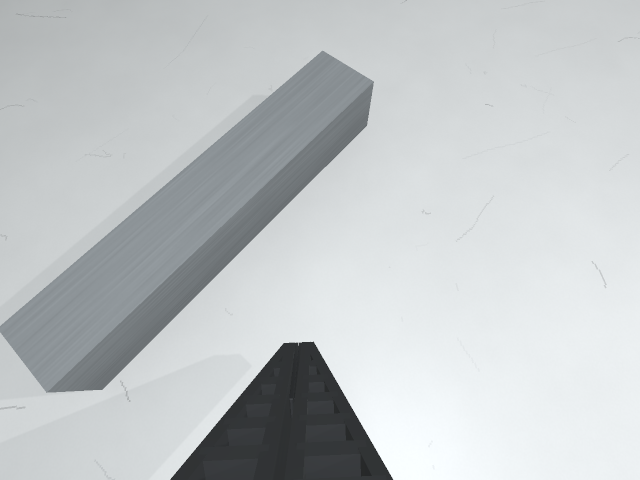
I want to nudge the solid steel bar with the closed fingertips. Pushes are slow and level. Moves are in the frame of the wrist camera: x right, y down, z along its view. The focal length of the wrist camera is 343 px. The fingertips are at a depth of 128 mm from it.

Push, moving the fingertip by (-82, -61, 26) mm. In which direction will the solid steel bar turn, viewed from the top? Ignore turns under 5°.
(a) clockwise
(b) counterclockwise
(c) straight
a

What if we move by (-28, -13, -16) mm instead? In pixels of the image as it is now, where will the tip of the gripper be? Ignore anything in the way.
(210, 325)
